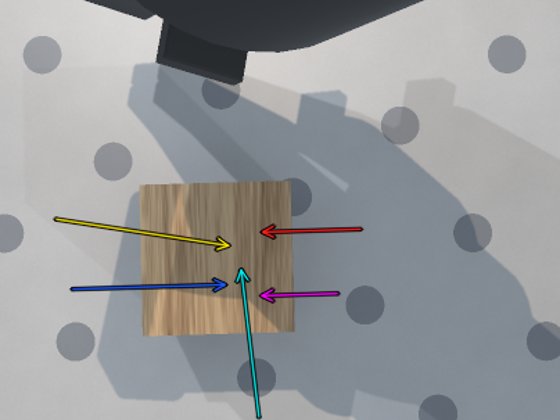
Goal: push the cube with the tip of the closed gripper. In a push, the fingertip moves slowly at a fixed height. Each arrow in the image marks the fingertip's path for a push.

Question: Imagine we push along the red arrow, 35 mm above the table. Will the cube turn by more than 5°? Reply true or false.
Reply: true
